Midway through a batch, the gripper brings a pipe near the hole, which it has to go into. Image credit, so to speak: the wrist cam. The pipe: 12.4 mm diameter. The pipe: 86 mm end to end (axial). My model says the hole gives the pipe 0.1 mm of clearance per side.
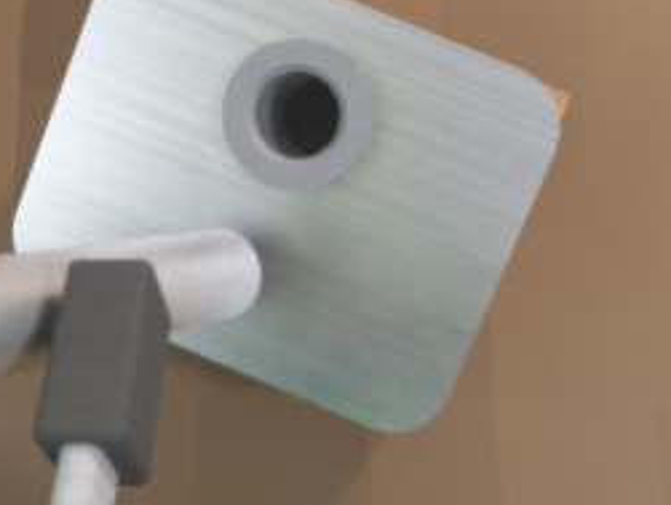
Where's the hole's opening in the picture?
[295, 115]

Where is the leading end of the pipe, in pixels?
[222, 273]

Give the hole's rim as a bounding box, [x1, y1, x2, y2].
[252, 70, 339, 159]

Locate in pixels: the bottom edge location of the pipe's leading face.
[222, 316]

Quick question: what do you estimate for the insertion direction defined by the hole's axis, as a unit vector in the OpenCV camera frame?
[0.09, -0.09, 0.99]

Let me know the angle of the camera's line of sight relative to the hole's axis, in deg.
9.4

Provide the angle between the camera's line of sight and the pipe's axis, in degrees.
33.5

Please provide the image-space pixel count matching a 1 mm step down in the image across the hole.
7.0

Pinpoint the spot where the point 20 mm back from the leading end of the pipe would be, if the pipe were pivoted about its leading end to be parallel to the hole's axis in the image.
[182, 297]

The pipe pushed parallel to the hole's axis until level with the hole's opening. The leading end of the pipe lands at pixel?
[231, 267]

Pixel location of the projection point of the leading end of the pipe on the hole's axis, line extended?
[289, 114]

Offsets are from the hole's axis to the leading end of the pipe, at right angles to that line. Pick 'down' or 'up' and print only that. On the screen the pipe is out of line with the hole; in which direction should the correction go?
up

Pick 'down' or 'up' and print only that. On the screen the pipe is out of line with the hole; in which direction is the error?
down

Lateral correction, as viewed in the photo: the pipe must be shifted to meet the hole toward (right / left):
Right

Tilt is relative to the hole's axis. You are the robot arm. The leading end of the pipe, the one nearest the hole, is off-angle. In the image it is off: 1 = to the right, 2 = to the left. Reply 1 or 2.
1

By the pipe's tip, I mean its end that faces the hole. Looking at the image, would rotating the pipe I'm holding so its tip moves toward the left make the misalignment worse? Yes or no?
No

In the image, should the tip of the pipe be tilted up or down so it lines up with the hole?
up

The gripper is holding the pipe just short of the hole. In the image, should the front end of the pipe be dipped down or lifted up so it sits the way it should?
up
